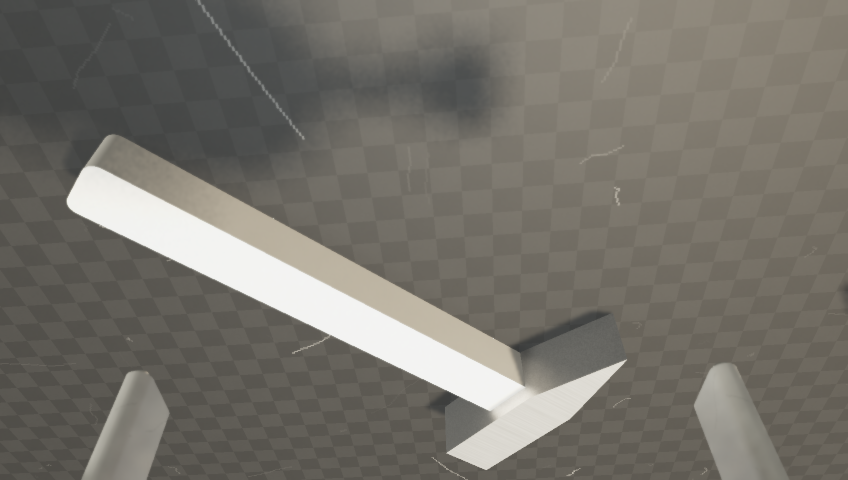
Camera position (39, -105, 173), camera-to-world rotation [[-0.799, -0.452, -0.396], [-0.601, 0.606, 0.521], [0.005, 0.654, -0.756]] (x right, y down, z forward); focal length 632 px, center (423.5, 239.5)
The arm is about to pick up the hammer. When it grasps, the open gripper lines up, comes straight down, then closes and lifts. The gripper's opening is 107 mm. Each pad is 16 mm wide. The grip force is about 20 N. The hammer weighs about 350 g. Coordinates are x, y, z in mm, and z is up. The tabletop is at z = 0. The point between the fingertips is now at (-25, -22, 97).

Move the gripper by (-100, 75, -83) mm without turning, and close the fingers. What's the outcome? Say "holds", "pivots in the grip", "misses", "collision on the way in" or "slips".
holds

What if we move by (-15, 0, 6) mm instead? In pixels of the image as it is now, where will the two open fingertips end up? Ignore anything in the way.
(227, 441) and (756, 435)

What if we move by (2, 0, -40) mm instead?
(207, 251) and (640, 245)
